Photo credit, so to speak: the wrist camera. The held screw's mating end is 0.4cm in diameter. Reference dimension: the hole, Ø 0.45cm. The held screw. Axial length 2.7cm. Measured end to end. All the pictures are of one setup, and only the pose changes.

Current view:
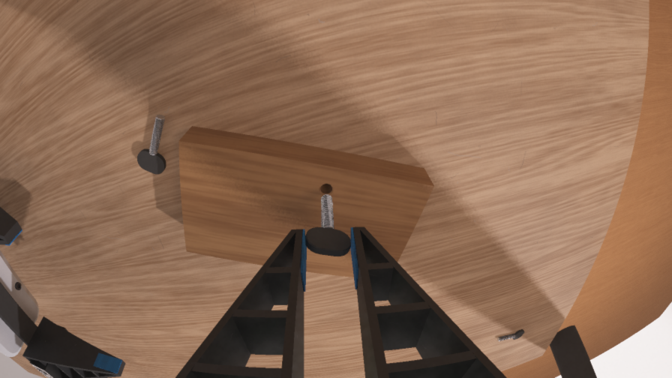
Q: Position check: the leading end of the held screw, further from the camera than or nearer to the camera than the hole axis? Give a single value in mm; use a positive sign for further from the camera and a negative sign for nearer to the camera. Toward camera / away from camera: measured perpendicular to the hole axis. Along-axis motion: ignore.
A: 0
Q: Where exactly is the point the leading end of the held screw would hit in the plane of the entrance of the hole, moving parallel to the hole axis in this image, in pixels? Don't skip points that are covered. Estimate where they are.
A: [326, 189]

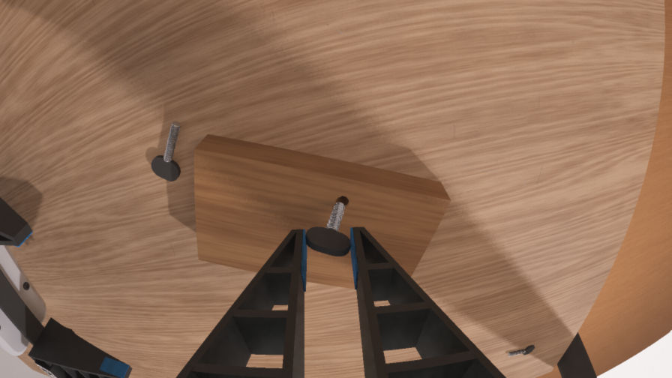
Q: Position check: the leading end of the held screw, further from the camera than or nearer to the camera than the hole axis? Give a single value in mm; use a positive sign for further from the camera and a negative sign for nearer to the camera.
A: 0
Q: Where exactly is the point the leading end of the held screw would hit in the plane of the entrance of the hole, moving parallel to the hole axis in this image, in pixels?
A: [339, 202]

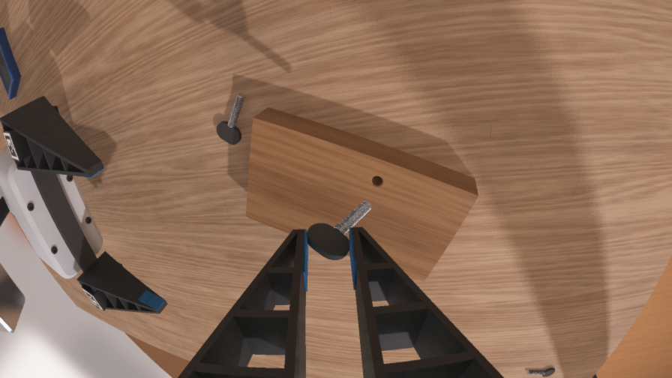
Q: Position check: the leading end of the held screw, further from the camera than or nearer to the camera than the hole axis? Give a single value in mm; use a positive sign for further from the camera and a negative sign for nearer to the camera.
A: -2
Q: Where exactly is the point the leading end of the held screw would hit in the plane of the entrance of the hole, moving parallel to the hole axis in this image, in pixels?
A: [375, 176]
